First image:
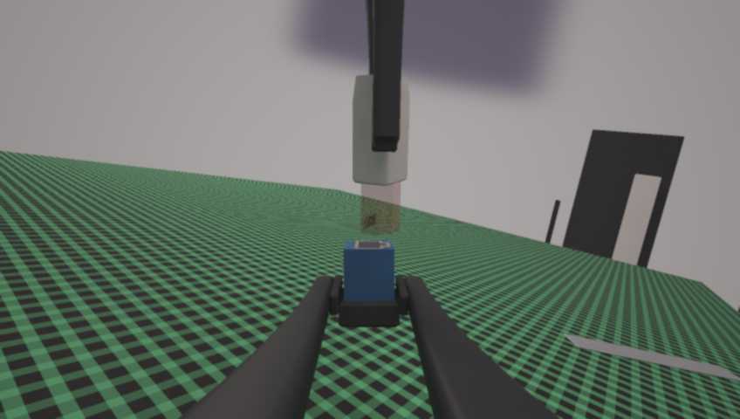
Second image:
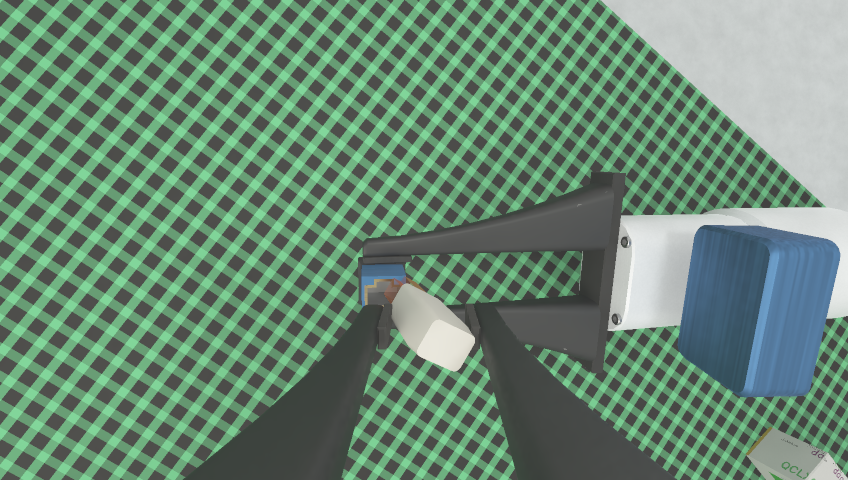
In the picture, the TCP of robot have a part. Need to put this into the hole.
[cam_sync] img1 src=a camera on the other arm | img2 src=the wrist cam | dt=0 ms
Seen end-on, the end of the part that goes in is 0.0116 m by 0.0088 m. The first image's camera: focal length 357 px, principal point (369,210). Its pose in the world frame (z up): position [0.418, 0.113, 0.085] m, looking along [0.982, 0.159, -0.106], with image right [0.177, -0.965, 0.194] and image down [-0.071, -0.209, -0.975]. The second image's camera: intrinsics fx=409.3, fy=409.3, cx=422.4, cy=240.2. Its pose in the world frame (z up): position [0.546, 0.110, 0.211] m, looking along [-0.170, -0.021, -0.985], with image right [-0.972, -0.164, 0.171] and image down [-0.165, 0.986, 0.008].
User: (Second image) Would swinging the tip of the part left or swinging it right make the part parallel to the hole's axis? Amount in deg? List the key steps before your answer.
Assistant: Tip at (402,292)
30 mm back along its center line: (429,325)
If it were straight, that would be at (411,327)
The difference has a component of 18.1 px right
At about 3.55 px/mm, that's 18.1 / 3.55 = 5.1 mm
Its back end leans asin(5.1 / 30) = 10° that way, so its tip points left
Final answer: right, 10 degrees
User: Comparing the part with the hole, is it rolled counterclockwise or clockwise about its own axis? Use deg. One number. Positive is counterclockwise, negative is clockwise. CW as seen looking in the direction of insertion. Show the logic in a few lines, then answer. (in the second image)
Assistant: Across its tip, its midline runs from (395,303) to (408,281)
Matched to the hole, that would run from (402,304) to (402,280)
So it's rolled about 31° clockwise
Final answer: -31
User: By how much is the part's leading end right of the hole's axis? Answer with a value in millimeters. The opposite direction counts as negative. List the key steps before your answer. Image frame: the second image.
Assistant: Tip at (402,292), hole at (383,296)
Gap along the axis ≈ 5.7 mm
Pushed straight in, it lands at (400,287)
Its miss has a component of 18.3 px right
Scale that way ≈ 2.76 px/mm
Offset = 18.3 / 2.76 = 6.6 mm
Final answer: 6.6
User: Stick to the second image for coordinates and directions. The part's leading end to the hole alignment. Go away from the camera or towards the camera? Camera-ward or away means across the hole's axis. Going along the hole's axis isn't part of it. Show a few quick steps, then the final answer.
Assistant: The second image: tip at (402,292), hole at (383,296)
The first image: tip at (379,229), hole at (369,244)
Let g be the gap along the axis, d the offset away from the second image's camera, and s the offset to the right in the second image
s ≈ 6.6 mm
In the second image it looks -0.5 mm out along the axis: 0.33 g + 0.94 d - 0.06 s = -0.5
In the first image it looks 4.6 mm out along the axis: 0.99 g - 0.03 d - 0.17 s = 4.6
Solving: g = 5.7 mm, d = -2.1 mm
Final answer: away
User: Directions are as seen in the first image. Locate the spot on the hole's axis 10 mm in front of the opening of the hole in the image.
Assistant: (369,213)
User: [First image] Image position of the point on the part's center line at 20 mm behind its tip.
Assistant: (380,164)
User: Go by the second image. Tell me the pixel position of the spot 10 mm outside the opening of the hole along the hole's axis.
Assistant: (385,306)
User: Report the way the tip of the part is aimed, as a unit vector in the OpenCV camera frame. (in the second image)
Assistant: [-0.30, -0.19, 0.93]
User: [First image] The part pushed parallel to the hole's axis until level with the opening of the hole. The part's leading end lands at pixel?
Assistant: (379,247)
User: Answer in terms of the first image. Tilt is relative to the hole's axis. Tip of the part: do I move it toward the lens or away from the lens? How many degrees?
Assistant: Toward the lens, 10°
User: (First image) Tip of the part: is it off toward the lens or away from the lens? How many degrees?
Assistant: Away from the lens, 10°
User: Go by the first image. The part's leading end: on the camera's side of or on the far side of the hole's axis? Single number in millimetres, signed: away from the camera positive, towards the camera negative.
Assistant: -6.1
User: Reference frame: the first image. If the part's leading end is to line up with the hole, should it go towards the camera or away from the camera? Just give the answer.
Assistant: away
